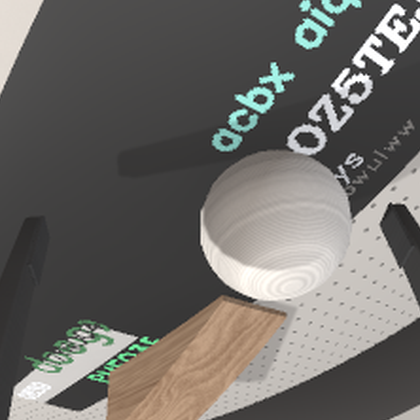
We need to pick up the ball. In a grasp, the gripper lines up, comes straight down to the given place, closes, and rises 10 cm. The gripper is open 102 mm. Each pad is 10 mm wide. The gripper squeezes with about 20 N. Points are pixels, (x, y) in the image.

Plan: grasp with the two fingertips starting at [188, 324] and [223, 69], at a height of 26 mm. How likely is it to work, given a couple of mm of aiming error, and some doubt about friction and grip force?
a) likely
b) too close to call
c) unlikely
c
